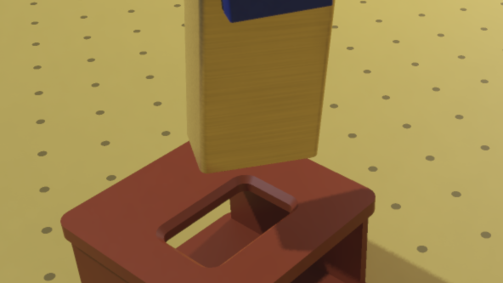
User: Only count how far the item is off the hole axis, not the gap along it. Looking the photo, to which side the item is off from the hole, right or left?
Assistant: Right
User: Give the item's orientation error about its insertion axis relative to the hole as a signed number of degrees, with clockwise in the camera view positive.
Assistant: 31°
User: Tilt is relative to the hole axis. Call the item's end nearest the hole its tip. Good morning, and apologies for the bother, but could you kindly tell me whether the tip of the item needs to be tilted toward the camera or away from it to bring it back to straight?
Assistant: Toward
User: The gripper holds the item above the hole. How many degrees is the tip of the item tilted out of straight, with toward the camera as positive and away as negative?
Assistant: -5°
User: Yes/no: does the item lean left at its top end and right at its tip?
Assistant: no
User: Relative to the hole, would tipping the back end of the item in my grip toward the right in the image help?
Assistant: No
